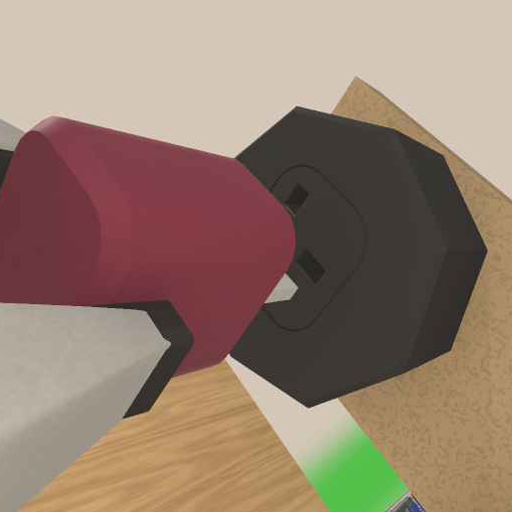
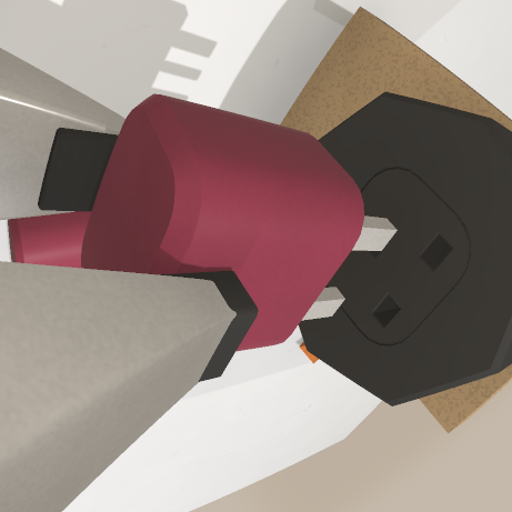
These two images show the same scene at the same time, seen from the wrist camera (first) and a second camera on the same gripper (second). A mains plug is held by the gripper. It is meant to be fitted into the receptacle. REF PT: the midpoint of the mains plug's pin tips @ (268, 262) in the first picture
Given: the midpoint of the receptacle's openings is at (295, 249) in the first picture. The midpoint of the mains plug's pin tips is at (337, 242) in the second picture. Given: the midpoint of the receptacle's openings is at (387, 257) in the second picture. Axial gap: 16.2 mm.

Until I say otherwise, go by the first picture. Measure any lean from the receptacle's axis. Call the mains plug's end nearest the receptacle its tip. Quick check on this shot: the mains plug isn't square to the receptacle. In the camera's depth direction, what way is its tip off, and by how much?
Away from the camera, 2°
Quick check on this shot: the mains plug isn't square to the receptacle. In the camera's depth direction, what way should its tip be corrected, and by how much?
Toward the camera, 2°
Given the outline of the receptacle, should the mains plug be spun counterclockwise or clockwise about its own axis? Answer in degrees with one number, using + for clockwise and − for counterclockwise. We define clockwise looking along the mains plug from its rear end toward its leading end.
+1
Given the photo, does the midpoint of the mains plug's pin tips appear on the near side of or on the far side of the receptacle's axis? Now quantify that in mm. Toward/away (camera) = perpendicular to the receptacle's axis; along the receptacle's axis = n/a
4 mm to the near side
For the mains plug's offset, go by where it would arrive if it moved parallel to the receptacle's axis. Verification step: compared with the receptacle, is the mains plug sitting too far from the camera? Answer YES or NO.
NO
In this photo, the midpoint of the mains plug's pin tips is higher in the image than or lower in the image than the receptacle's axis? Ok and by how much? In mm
4 mm lower
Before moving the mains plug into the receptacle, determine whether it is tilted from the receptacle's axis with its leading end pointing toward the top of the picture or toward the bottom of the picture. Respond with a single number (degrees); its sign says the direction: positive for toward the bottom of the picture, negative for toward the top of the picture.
-1
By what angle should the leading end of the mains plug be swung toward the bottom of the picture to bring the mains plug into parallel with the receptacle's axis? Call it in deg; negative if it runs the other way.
+1
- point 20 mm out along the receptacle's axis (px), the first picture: (245, 247)
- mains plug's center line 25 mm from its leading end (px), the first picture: (189, 265)
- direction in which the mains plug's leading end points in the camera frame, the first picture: [0.51, -0.03, 0.86]
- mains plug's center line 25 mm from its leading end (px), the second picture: (257, 239)
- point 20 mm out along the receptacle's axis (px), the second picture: (340, 258)
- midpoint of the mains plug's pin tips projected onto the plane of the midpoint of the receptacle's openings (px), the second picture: (375, 242)
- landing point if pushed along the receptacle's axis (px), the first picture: (306, 262)
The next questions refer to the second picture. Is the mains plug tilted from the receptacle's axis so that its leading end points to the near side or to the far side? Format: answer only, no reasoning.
near side
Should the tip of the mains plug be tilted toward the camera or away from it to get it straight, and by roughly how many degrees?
Away from the camera, 2°
